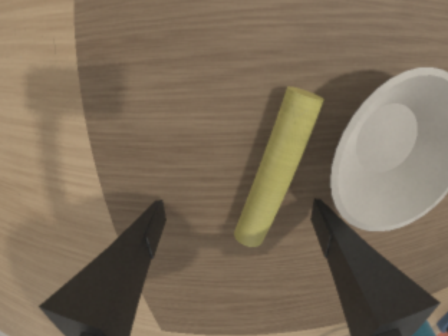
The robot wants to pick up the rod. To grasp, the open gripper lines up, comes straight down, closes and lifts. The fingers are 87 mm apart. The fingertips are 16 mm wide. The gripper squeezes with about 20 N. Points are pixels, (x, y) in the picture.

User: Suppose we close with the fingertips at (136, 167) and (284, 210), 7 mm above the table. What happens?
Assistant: It's held firmly, and lifts cleanly.
